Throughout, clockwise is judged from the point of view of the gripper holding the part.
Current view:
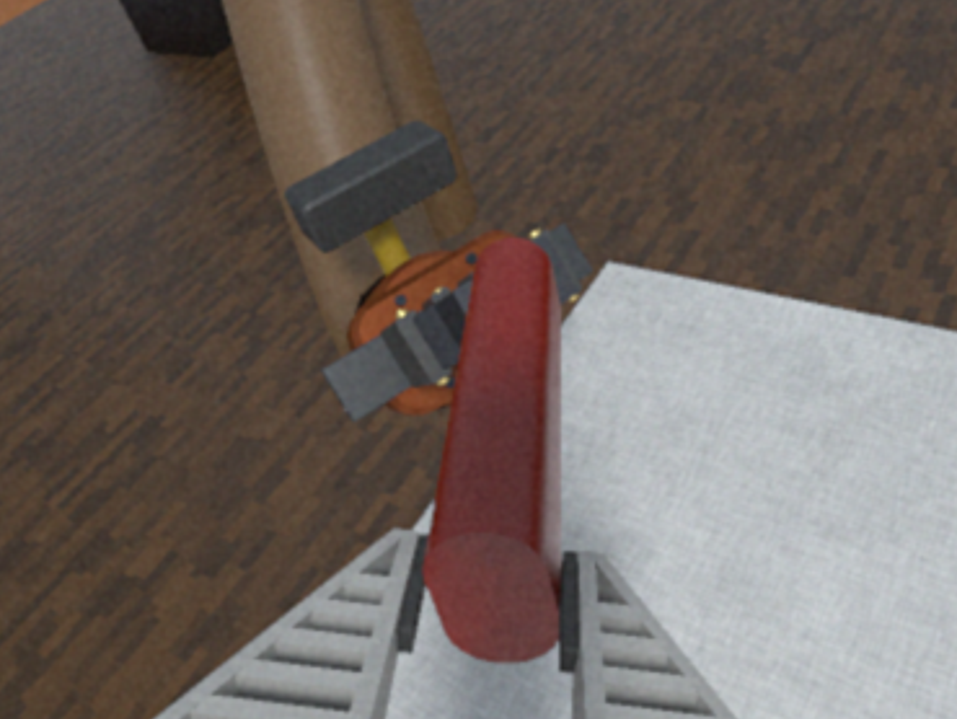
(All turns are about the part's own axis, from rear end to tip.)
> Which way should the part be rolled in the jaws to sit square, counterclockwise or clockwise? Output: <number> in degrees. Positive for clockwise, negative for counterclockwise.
16
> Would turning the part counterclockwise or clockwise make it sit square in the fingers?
clockwise
